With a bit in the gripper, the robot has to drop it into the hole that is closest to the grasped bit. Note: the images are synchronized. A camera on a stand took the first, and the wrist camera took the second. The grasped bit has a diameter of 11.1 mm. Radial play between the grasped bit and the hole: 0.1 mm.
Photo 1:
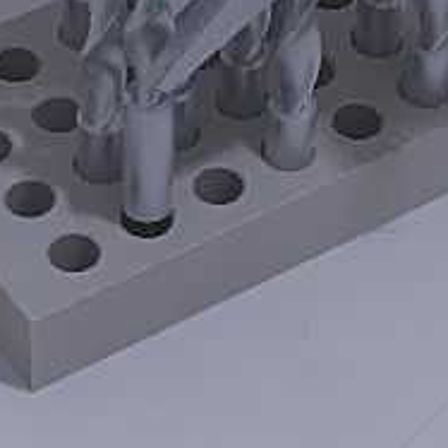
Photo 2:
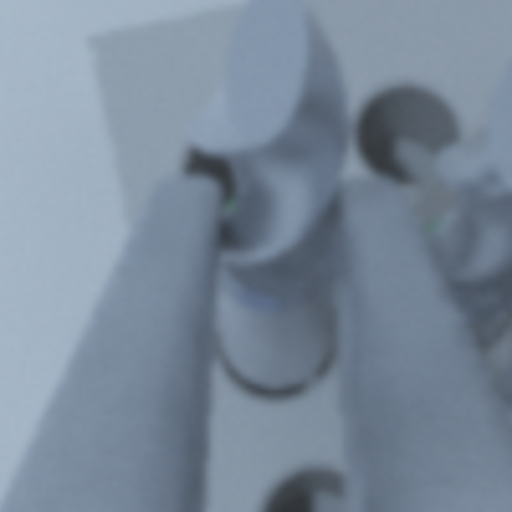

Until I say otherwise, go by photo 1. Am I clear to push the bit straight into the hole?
Yes. It's lined up and straight, so push it straight in.

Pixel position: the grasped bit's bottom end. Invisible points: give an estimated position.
(147, 206)

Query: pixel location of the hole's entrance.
(146, 216)

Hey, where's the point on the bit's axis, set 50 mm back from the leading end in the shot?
(149, 43)

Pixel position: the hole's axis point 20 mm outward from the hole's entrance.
(147, 154)

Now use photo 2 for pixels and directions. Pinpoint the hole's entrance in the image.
(276, 341)

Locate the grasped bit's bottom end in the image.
(276, 335)

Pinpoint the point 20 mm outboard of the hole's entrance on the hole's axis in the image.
(276, 297)

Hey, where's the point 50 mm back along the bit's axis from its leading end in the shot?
(271, 197)

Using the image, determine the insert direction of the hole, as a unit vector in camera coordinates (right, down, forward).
[0.00, 0.35, 0.94]

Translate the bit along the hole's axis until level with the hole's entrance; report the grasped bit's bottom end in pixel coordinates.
(276, 342)

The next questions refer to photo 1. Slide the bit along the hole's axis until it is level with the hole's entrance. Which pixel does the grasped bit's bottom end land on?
(147, 216)
